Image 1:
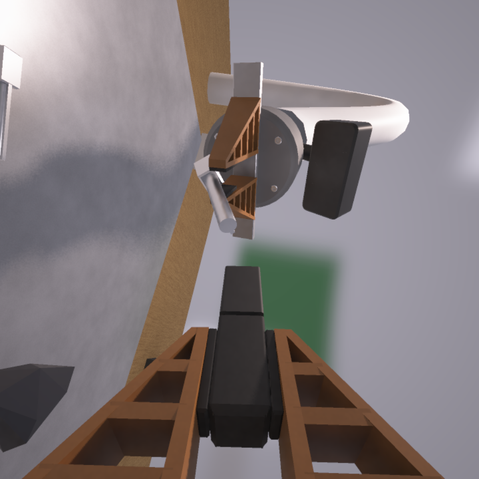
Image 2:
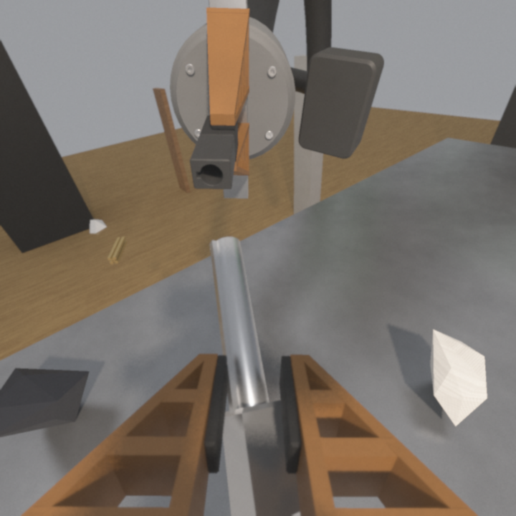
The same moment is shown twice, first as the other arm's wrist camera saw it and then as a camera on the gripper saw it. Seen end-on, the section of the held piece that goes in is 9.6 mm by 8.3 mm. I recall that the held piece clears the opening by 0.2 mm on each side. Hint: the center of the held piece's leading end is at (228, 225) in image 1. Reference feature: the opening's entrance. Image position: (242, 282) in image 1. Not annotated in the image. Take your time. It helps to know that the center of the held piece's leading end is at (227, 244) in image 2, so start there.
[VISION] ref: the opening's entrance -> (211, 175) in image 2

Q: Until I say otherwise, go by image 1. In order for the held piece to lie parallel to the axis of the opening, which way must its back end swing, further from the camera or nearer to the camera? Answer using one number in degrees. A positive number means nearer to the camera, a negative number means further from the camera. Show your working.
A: Tip at (228, 225)
50 mm back along its center line: (210, 176)
If it were straight, that would be at (232, 191)
The difference has a component of 13.9 px nearer to the camera
At about 1.6 px/mm, that's 13.9 / 1.6 = 8.7 mm
Its back end leans asin(8.7 / 50) = 10° that way, so its tip points further from the camera
=> -10

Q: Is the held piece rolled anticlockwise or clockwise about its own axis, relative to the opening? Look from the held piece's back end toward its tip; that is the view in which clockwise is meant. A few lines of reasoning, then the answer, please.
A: Across its tip, its midline runs from (220, 229) to (236, 221)
Matched to the opening, that would run from (219, 226) to (236, 224)
So it's rolled about 26° clockwise
=> Clockwise

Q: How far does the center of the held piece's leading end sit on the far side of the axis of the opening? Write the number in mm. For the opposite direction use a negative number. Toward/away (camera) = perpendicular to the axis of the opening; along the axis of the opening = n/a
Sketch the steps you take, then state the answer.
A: Image 1: tip at (228, 225), opening at (242, 282)
Image 2: tip at (227, 244), opening at (211, 175)
Let g be the gap along the axis, d the offset away from image 1's camera, and s the offset to the right in image 1
s ≈ -7.4 mm
In image 1 it looks 25.2 mm out along the axis: 0.62 g - 0.78 d - 0.05 s = 25.2
In image 2 it looks 18.8 mm out along the axis: 0.5 g + 0.32 d - 0.81 s = 18.8
Solving: g = 30.5 mm, d = -7.6 mm
=> -7.6

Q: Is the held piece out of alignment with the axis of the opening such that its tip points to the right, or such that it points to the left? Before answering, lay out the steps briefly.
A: Tip at (228, 225)
50 mm back along its center line: (210, 176)
If it were straight, that would be at (232, 191)
The difference has a component of 23.1 px to the left
At about 1.64 px/mm, that's 23.1 / 1.64 = 14.1 mm
Its back end leans asin(14.1 / 50) = 16° that way, so its tip points to the right
=> Right
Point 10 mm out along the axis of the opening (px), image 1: (242, 266)
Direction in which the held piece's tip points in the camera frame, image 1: [0.25, 0.63, -0.74]
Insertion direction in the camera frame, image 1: [-0.02, 0.48, -0.88]
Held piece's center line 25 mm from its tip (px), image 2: (239, 321)
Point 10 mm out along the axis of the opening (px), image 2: (207, 189)
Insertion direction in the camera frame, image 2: [0.00, -0.71, 0.71]
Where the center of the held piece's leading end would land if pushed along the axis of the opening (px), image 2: (233, 191)
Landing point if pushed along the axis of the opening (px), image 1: (222, 263)

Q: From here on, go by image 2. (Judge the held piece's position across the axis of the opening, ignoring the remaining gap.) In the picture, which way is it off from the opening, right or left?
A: right

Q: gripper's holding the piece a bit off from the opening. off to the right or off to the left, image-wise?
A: to the right

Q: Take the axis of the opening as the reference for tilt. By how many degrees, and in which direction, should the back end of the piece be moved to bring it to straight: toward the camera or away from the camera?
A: 13°, toward the camera

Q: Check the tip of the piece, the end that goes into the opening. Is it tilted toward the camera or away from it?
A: Toward the camera
